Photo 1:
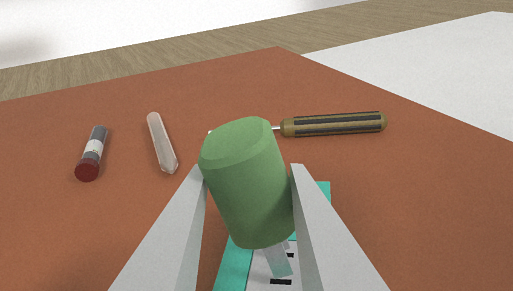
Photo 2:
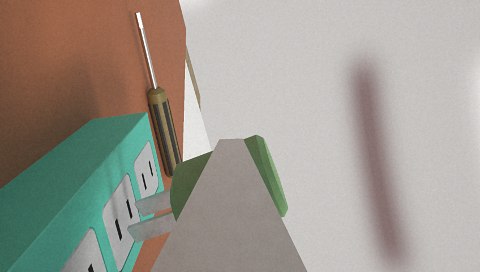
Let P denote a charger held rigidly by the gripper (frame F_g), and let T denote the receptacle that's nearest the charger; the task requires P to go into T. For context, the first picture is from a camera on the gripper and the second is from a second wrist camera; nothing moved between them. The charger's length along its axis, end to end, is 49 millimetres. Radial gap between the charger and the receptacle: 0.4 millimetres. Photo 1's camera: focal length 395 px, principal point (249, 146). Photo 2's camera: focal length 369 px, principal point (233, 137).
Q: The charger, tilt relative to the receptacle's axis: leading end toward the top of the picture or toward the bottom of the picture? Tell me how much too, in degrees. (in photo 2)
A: down, 12 degrees
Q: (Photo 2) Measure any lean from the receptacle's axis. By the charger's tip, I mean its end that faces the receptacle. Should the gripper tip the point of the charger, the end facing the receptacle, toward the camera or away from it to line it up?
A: Toward the camera
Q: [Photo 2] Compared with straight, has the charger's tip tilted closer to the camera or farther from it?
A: Farther from the camera.
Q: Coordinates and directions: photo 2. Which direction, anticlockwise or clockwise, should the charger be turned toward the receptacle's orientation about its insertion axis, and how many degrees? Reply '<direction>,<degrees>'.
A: clockwise,9
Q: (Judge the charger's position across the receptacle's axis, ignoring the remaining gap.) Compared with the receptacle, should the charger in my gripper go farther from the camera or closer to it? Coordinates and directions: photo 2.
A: It should go farther from the camera.
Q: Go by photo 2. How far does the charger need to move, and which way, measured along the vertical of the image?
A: 1 mm toward the top
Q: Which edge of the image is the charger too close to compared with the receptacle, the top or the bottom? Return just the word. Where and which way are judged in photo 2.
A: bottom
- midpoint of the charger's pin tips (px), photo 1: (283, 262)
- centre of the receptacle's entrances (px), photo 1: (282, 267)
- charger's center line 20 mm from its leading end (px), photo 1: (264, 215)
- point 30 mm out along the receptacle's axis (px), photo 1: (276, 195)
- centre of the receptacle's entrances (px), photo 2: (124, 218)
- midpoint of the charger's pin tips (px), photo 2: (135, 221)
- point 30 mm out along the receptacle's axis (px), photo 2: (212, 208)
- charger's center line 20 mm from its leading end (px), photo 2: (190, 201)
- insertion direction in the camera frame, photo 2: [-0.99, 0.13, 0.05]
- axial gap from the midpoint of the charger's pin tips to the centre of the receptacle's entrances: 4 mm
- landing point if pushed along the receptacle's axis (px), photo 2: (123, 223)
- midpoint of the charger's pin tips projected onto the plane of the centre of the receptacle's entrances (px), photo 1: (283, 271)
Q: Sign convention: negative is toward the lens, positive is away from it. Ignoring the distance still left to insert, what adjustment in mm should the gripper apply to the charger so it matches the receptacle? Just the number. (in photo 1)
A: 2
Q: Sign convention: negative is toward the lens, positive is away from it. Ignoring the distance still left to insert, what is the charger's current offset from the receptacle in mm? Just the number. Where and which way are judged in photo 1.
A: -2
